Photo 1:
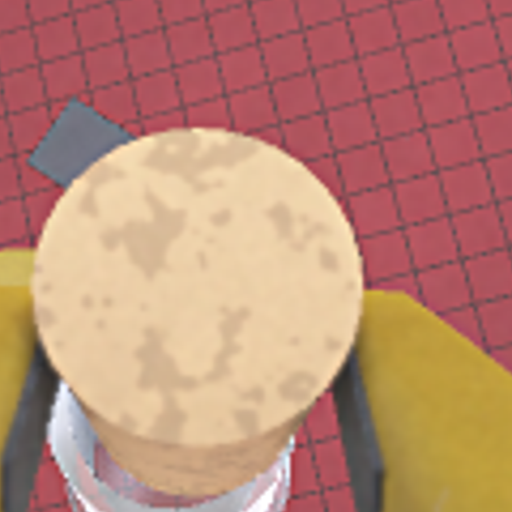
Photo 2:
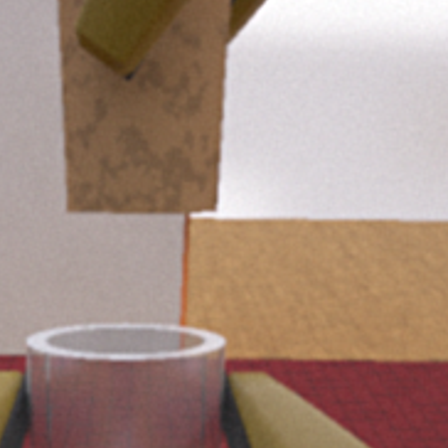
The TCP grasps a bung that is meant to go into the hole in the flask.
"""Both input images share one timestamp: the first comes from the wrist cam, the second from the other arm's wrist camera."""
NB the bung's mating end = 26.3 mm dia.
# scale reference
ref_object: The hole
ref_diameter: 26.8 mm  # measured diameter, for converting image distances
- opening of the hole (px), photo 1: (171, 405)
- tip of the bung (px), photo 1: (195, 389)
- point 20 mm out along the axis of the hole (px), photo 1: (168, 373)
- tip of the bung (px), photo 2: (142, 212)
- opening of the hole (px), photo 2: (125, 339)
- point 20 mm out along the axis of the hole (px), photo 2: (125, 217)
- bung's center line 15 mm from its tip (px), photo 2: (143, 117)
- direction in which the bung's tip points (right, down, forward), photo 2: [0.00, 0.98, 0.22]
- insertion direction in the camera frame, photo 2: [0.00, 0.98, 0.22]
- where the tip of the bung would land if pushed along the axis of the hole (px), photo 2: (141, 337)
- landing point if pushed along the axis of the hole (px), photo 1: (195, 421)
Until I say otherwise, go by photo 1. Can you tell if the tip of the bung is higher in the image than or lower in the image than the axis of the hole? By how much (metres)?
0.0021 m lower
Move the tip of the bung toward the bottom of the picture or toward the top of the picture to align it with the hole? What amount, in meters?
0.0021 m up
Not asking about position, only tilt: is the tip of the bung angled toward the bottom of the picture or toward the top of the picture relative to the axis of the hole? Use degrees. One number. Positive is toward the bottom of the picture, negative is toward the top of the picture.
0.0
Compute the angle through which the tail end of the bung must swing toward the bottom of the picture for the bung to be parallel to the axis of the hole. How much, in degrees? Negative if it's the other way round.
0.0
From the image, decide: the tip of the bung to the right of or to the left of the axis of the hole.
right
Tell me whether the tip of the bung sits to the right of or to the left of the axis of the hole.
right
